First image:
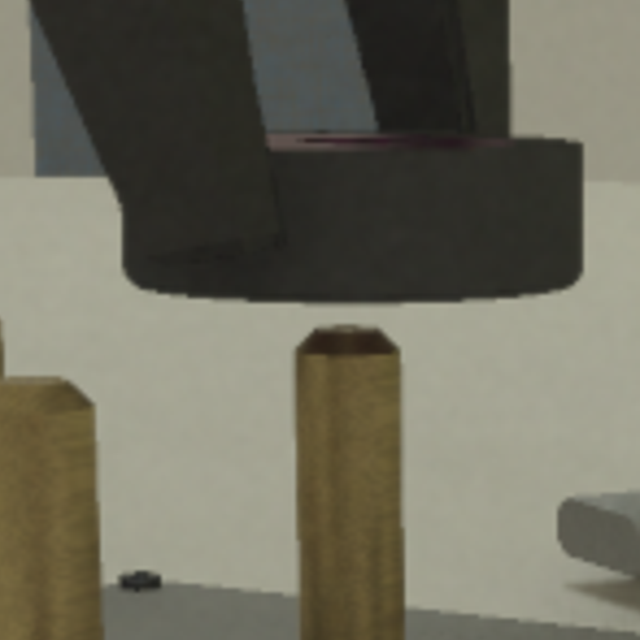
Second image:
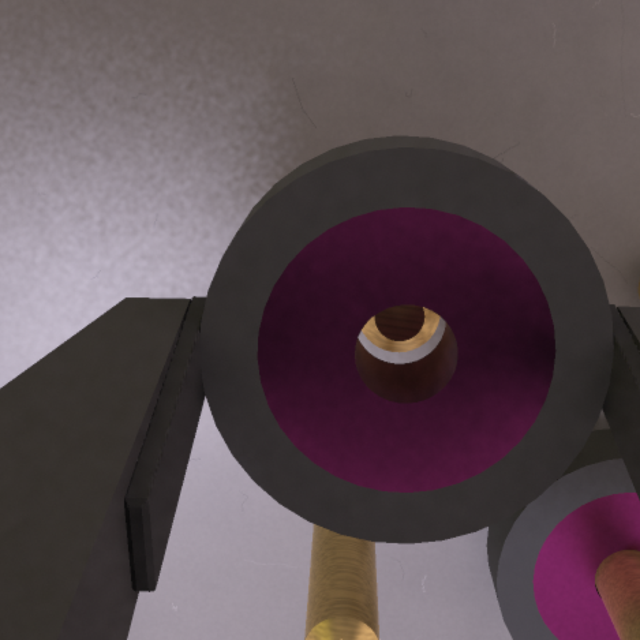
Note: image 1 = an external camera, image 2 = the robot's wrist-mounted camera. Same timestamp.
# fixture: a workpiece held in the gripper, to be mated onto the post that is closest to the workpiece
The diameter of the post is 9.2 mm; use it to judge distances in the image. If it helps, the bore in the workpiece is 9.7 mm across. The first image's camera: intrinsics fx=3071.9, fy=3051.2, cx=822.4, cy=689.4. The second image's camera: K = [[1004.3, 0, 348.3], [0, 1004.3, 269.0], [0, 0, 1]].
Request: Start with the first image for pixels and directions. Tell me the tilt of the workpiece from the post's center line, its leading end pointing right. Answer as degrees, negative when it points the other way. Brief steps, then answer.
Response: Leading end at (355, 282)
10 mm back along its center line: (353, 165)
If it were straight, that would be at (353, 165)
The difference has a component of 0.4 px left
At about 11.91 px/mm, that's 0.4 / 11.91 = 0.0 mm
Its rear end leans asin(0.0 / 10) = 0° that way
Final answer: 0
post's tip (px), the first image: (346, 328)
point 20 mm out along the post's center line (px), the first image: (342, 93)
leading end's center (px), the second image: (400, 319)
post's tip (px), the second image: (399, 317)
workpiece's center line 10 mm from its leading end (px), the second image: (405, 348)
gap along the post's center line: 4.0 mm
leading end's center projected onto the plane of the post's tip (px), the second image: (398, 310)
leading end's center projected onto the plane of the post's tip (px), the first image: (356, 328)
